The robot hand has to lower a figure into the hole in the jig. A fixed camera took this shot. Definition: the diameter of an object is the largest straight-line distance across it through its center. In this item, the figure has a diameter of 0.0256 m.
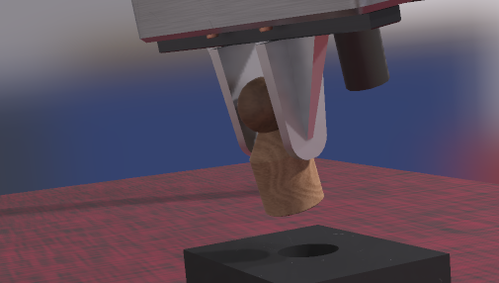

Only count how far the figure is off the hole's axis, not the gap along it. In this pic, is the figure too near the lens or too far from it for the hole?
Too near
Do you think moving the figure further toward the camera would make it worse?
Yes
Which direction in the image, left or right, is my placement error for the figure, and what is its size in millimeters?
Left, 4 mm
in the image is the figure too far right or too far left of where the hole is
too far left
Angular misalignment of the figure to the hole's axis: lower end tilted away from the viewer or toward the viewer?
away
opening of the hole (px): (308, 250)
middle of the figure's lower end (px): (294, 204)
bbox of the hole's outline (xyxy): [277, 243, 338, 257]
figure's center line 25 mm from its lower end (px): (278, 148)
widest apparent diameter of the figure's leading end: 58 px
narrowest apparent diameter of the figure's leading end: 19 px
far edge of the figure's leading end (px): (293, 195)
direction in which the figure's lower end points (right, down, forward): [0.30, 0.90, 0.31]
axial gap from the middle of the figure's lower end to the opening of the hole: 21 mm
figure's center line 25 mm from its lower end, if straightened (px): (289, 144)
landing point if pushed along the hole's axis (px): (298, 252)
